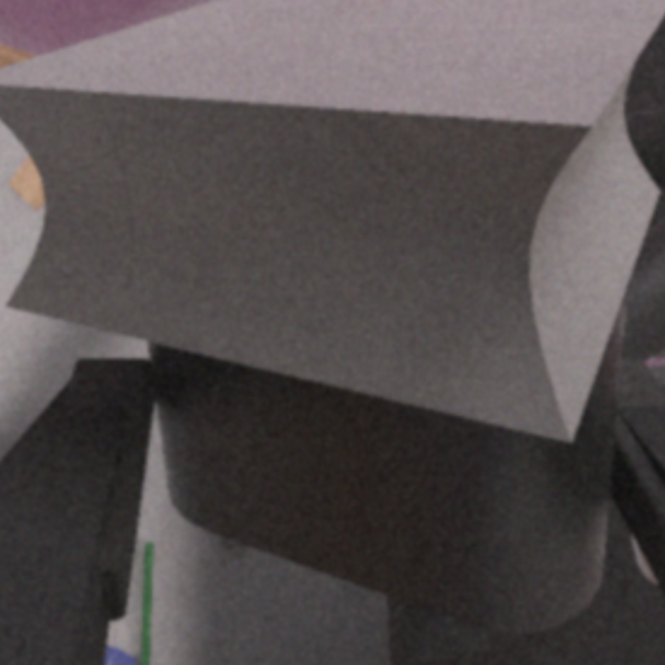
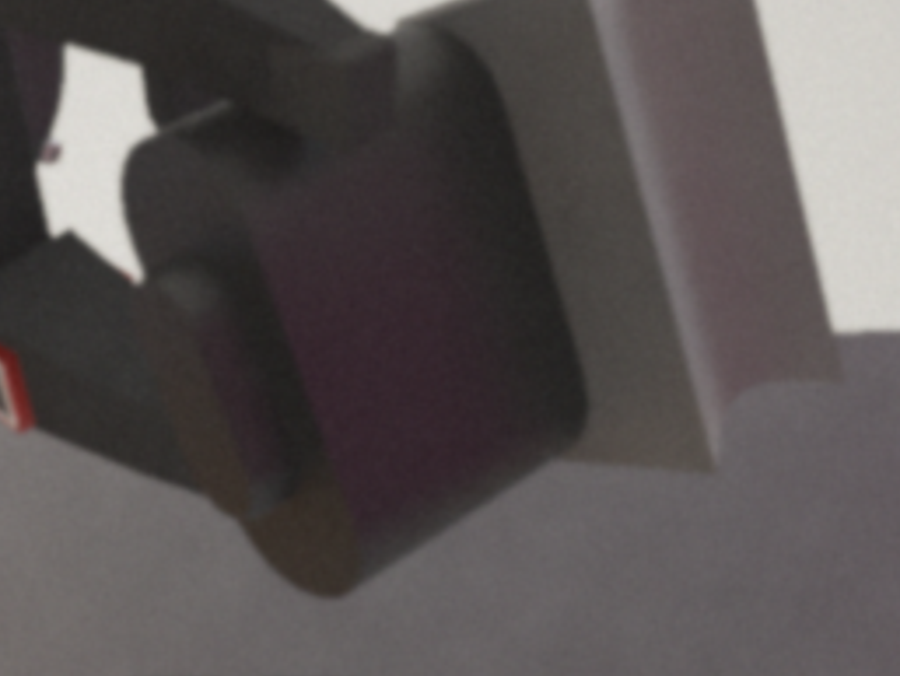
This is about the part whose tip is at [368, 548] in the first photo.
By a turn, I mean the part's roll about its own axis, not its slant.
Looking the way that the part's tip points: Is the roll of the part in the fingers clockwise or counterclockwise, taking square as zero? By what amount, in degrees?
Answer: clockwise, 30.6°

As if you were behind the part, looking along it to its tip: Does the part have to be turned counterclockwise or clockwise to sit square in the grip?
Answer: counterclockwise

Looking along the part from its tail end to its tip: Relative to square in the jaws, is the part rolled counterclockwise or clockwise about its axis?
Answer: clockwise

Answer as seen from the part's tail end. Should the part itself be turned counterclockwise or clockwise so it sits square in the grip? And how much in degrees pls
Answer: counterclockwise, 30.6°
